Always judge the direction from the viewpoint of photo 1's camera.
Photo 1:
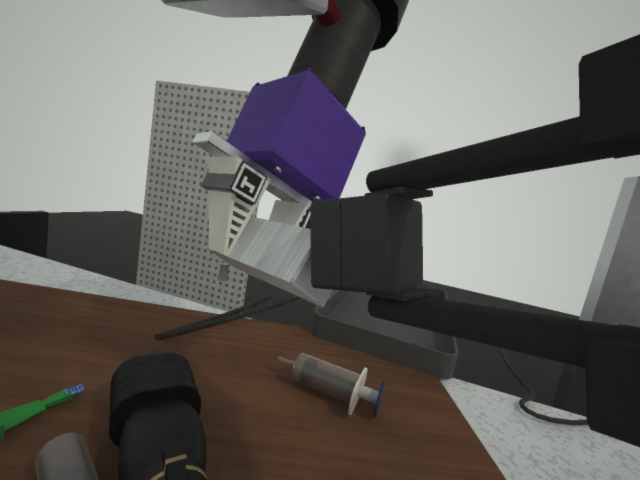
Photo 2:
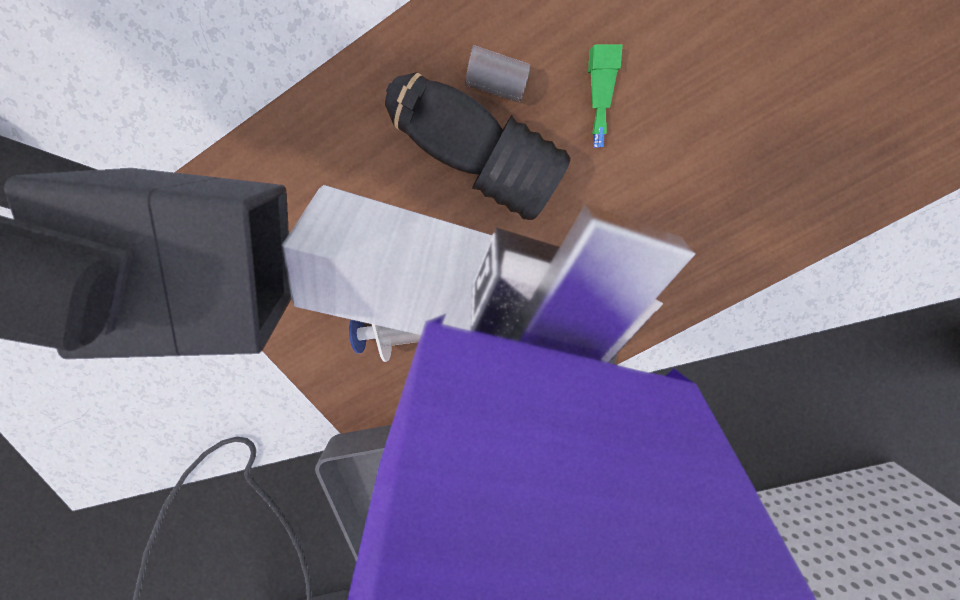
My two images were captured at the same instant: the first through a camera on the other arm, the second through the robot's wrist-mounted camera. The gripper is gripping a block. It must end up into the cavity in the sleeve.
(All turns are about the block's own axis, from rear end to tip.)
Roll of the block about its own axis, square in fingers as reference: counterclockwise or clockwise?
clockwise

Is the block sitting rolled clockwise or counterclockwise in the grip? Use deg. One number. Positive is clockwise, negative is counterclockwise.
+11
